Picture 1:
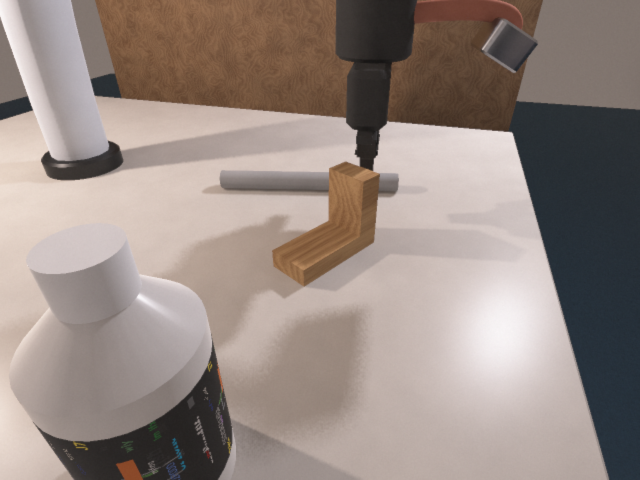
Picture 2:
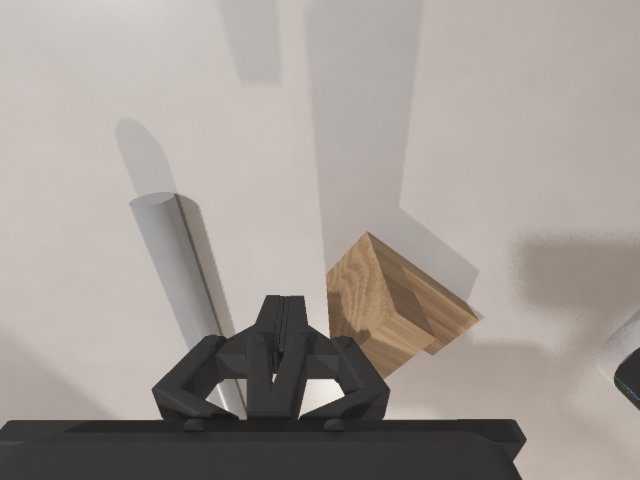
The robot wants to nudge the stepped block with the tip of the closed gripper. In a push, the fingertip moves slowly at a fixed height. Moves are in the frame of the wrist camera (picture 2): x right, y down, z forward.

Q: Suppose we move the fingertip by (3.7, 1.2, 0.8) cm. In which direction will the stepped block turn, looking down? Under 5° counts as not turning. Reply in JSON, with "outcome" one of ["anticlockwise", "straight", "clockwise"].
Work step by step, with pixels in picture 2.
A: The push goes from (285, 306) to (368, 330).
In picture 2, it goes mostly right.
The center of mass is at (390, 302). Projected to the push's height, it's at (404, 340).
The push's line passes through the center of mass.
Pushing right, through the center of mass, slides it with almost no turn.
Answer: {"outcome": "straight"}
